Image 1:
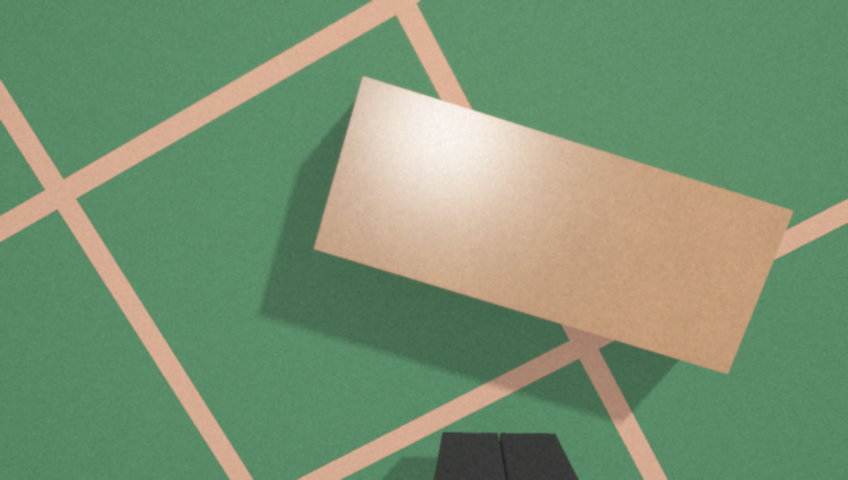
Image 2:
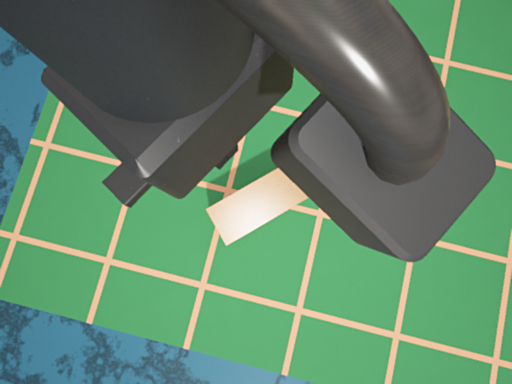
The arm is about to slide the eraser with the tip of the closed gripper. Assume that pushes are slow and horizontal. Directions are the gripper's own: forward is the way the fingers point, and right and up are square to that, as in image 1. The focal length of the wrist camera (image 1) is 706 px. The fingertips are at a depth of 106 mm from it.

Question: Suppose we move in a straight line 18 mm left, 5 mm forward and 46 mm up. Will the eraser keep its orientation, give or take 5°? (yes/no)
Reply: no

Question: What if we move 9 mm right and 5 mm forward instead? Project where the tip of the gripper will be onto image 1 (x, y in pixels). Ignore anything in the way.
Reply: (550, 441)
